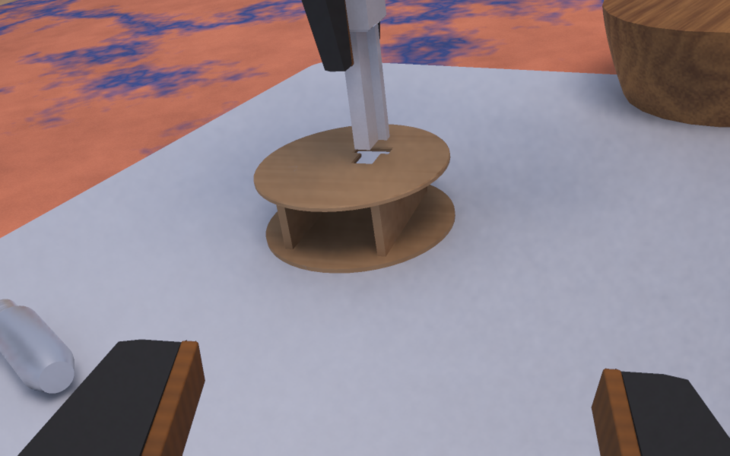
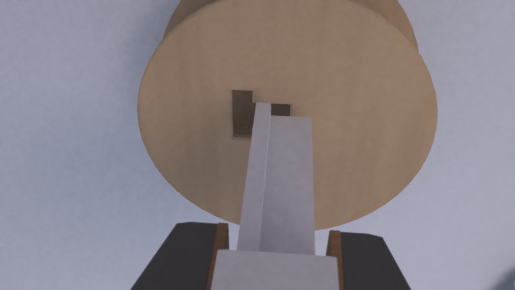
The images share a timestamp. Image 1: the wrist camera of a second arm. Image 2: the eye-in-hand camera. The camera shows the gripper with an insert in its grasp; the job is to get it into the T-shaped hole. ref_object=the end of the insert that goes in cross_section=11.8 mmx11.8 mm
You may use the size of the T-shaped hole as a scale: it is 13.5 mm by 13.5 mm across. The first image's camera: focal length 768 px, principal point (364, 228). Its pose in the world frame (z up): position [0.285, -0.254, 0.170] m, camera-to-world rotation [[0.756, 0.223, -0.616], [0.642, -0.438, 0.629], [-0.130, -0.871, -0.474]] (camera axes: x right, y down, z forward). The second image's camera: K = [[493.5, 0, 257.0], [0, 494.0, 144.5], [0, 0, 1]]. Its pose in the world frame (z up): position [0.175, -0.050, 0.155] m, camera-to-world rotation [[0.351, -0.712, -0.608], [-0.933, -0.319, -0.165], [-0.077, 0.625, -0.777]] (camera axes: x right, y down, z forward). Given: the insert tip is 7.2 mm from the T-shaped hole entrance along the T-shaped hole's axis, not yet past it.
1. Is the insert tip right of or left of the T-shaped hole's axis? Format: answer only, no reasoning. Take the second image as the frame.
Right

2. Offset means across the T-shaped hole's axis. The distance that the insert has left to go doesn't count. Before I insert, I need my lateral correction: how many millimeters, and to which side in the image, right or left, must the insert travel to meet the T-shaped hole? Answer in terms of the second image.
5.2 mm, left

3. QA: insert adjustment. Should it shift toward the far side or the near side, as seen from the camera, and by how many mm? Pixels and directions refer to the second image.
Far side, 3.1 mm

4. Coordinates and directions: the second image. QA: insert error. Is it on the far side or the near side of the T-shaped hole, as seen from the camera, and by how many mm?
Near side, 3.1 mm
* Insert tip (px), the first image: (368, 142)
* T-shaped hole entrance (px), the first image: (368, 155)
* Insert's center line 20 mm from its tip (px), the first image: (361, 87)
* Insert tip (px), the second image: (283, 126)
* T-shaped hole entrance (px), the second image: (260, 116)
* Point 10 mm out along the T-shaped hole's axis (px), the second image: (257, 143)
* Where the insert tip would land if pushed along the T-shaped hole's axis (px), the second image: (284, 108)
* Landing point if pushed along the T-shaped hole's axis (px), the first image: (370, 161)
